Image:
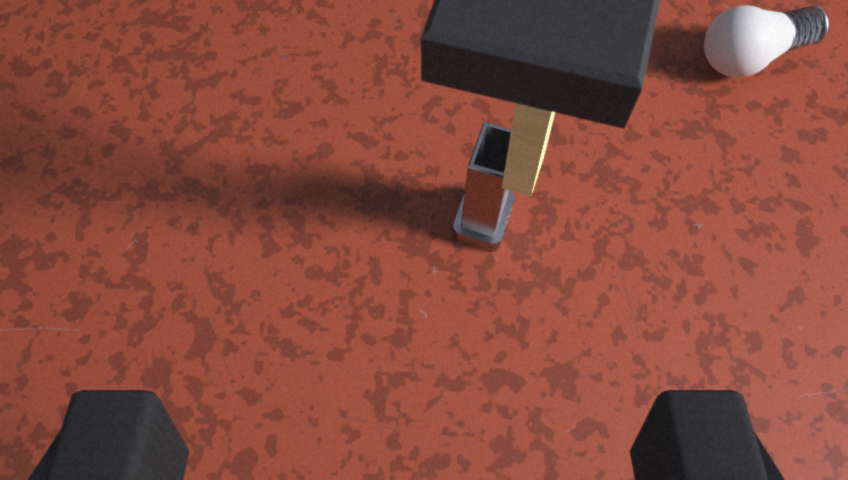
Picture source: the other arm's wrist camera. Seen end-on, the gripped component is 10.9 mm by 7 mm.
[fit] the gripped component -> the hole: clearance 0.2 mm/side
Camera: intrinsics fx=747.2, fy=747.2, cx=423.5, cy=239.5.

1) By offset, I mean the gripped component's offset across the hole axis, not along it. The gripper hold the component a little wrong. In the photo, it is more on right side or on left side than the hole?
Right side
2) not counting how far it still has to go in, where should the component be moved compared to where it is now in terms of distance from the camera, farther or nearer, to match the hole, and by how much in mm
farther, 5 mm
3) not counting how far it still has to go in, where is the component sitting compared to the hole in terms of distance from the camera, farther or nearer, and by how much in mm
nearer, 5 mm
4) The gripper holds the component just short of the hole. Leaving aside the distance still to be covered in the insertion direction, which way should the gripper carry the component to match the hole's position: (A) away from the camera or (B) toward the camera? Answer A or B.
A
